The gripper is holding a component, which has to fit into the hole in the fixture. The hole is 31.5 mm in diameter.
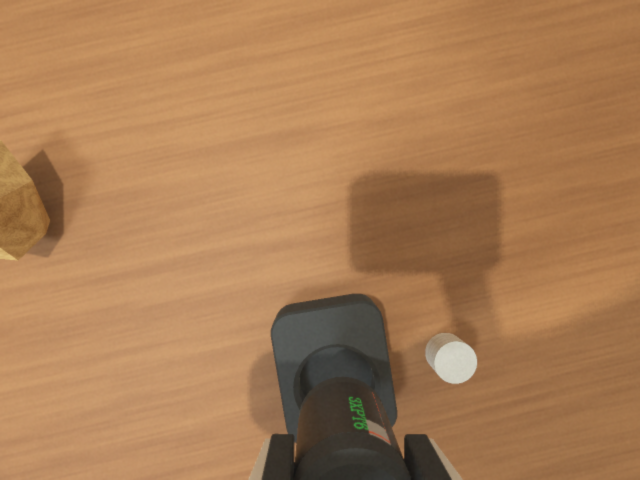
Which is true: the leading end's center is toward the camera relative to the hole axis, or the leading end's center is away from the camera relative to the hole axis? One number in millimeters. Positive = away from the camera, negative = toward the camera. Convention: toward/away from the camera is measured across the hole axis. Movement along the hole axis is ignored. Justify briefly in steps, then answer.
Leading end at (341, 415), hole at (337, 387)
Gap along the axis ≈ 21.9 mm
Pushed straight in, it lands at (337, 383)
Its miss has a component of 3.9 px toward the camera
Scale that way ≈ 2.43 px/mm
Offset = 3.9 / 2.43 = 1.6 mm
Answer: -1.6
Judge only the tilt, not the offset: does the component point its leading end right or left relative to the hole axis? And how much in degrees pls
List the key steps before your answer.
Leading end at (341, 415)
20 mm back along its center line: (347, 459)
If it were straight, that would be at (347, 459)
The difference has a component of 0.0 px left
At about 3.69 px/mm, that's 0.0 / 3.69 = 0.0 mm
Its back end leans asin(0.0 / 20) = 0° that way
Answer: 0°
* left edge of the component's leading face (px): (305, 420)
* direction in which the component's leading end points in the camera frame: [-0.01, -0.04, 1.00]
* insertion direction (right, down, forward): [-0.01, -0.04, 1.00]
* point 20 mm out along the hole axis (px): (341, 416)
